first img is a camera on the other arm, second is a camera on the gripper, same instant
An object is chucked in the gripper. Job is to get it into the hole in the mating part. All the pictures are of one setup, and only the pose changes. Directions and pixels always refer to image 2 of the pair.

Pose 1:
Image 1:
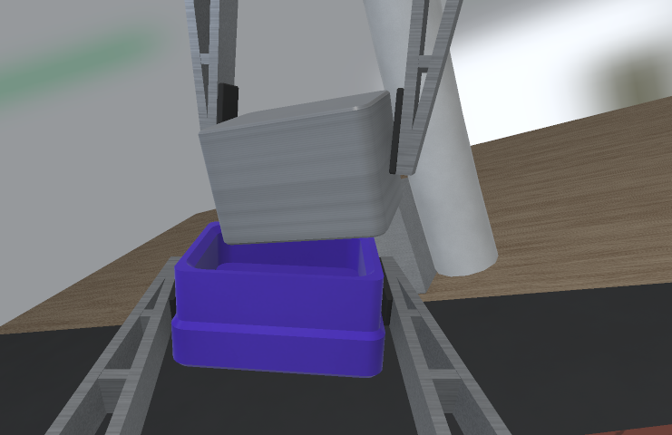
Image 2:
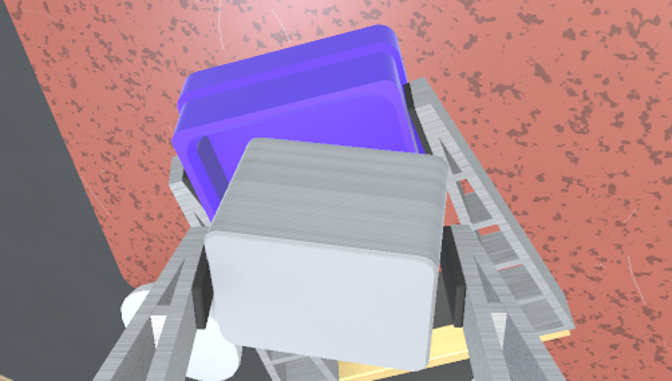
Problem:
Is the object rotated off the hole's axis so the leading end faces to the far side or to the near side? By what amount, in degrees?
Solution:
5° to the near side
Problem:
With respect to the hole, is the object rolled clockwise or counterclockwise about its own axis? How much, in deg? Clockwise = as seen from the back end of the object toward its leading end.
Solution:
15° clockwise
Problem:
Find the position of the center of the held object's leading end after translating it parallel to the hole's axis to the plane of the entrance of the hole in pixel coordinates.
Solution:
(346, 179)
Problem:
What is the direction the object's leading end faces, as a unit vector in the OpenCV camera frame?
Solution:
[0.19, -0.61, 0.77]

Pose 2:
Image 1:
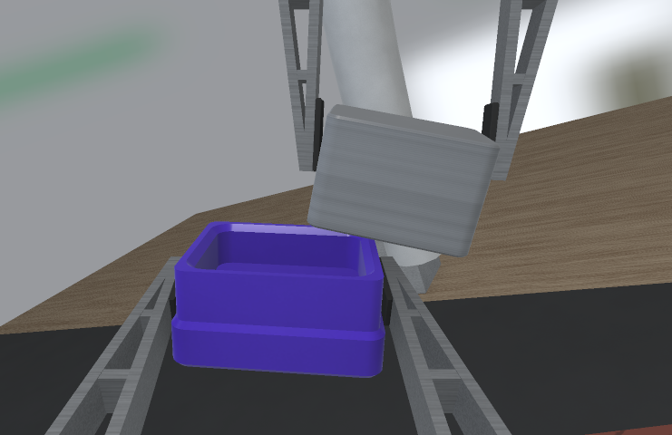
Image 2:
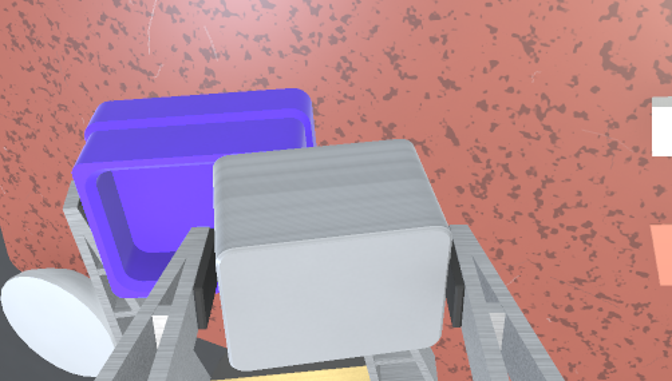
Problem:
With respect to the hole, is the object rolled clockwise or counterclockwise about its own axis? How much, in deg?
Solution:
4° clockwise
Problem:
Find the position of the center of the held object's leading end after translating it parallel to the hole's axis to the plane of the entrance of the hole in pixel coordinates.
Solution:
(316, 192)
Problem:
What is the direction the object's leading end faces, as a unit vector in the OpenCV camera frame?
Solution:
[-0.15, -0.57, 0.81]

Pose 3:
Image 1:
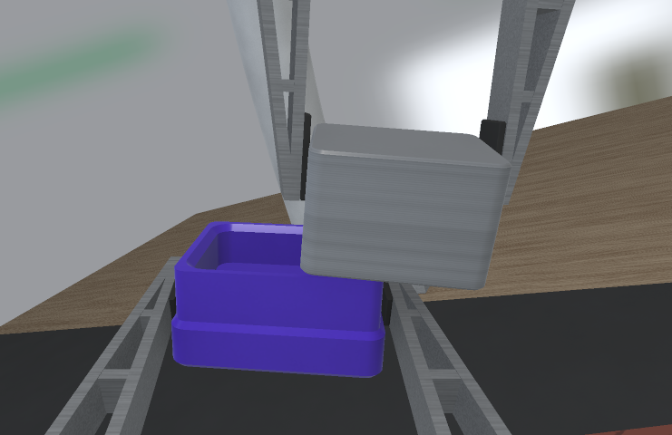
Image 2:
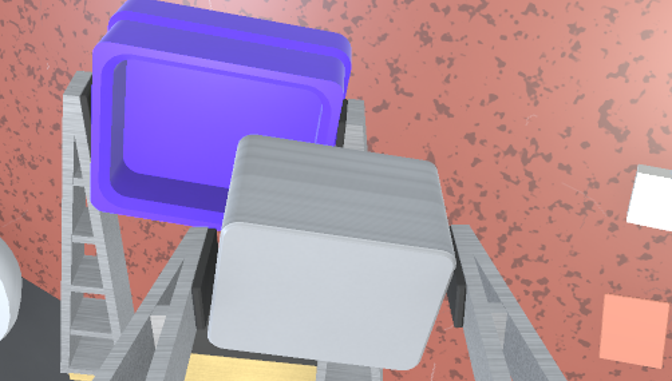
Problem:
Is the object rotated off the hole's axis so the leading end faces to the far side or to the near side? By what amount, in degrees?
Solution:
4° to the near side
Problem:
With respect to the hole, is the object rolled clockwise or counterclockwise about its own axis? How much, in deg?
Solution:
0°
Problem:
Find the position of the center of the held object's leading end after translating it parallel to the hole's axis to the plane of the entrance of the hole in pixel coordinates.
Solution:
(328, 201)
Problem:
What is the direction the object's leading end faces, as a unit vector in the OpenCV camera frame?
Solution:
[0.00, -0.56, 0.83]

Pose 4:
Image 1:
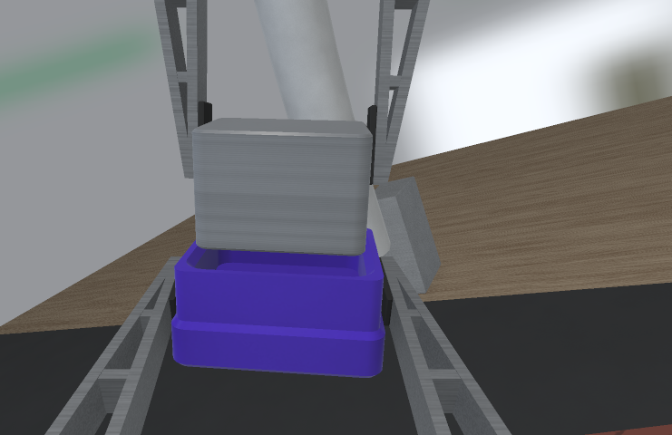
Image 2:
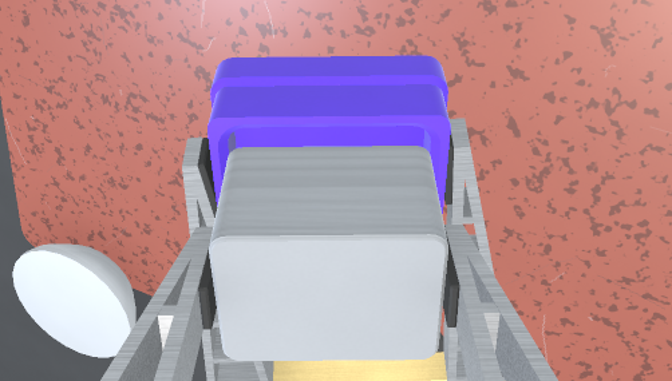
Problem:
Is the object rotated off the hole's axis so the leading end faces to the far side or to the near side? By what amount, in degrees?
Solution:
0°
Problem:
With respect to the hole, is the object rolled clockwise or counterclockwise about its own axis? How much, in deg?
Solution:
0°
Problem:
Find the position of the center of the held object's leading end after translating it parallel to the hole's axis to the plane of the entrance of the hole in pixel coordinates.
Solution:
(330, 195)
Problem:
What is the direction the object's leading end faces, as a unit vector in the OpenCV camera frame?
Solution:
[0.00, -0.56, 0.83]
